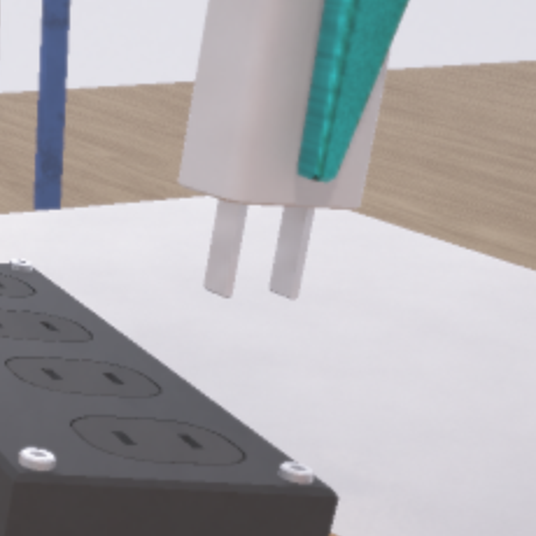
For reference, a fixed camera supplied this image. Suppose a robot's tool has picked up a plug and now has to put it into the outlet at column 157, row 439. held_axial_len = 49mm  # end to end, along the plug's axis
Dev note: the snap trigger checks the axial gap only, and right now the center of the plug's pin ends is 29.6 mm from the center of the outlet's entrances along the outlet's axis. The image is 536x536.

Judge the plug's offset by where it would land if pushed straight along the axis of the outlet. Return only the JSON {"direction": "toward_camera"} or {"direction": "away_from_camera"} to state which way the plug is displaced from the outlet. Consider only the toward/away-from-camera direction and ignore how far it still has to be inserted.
{"direction": "toward_camera"}

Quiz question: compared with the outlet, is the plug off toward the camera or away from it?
Toward it

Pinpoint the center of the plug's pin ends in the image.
(250, 294)

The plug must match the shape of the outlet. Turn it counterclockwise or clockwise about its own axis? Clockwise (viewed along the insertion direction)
Clockwise

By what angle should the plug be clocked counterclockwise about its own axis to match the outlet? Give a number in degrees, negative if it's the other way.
-7

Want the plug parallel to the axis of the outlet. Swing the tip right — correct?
No

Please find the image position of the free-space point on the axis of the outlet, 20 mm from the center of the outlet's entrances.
(180, 329)

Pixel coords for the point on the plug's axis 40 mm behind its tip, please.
(295, 44)

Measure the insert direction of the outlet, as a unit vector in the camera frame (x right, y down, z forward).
[-0.14, 0.94, 0.32]

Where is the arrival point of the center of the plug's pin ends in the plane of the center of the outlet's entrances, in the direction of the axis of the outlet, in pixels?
(213, 464)

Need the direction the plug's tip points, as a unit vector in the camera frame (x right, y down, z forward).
[-0.11, 0.95, 0.29]

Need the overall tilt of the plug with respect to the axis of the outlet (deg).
2°
